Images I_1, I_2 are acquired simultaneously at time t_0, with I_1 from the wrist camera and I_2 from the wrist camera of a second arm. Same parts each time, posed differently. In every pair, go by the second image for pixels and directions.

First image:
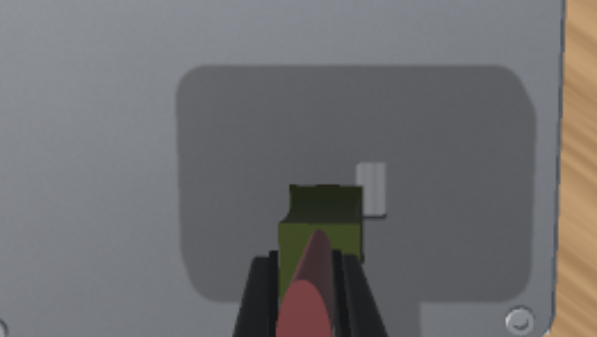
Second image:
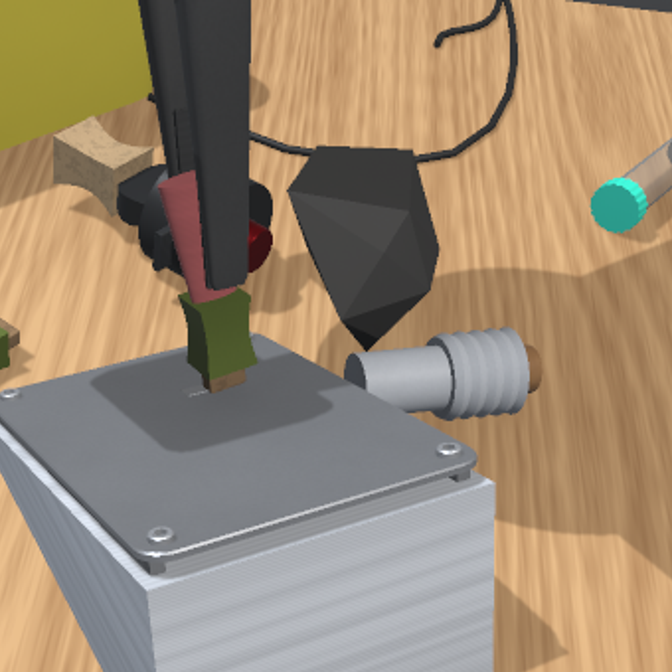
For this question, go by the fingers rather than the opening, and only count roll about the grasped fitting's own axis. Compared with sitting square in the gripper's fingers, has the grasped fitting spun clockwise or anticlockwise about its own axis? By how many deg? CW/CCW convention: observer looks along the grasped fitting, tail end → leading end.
0 degrees
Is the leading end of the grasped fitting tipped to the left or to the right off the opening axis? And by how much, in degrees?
right, 2 degrees
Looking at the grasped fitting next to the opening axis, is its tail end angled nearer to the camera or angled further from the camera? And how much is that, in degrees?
nearer, 7 degrees
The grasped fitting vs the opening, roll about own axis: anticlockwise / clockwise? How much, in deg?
0 degrees

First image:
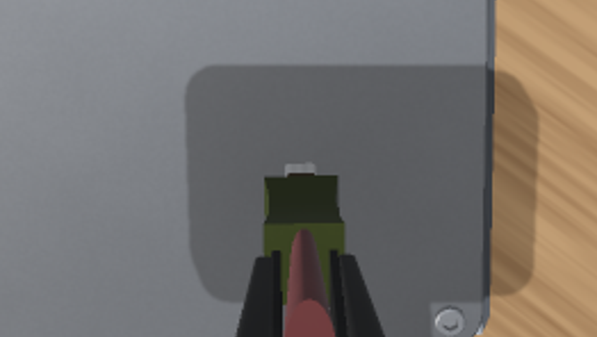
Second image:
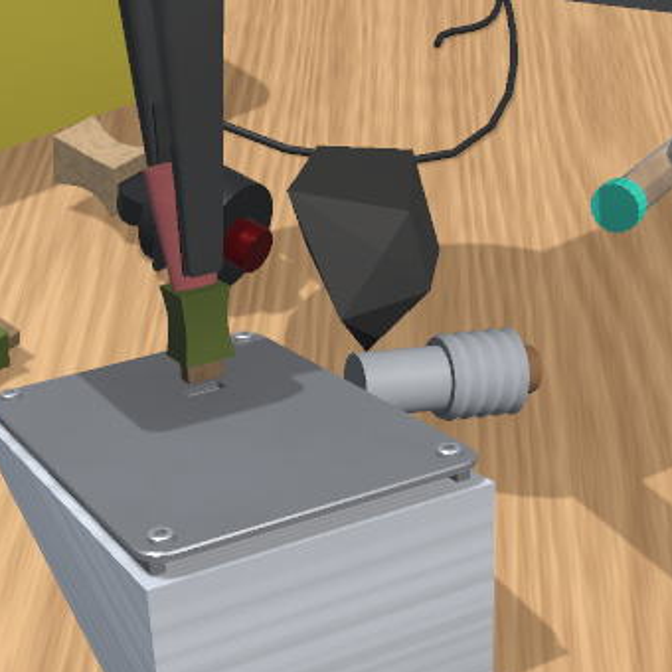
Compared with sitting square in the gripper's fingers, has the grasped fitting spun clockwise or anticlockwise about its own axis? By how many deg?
0 degrees
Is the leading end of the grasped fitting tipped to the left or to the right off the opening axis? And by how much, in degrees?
0 degrees
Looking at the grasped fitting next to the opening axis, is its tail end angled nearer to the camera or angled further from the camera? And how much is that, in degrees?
0 degrees
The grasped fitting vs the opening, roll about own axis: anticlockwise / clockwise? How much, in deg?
0 degrees
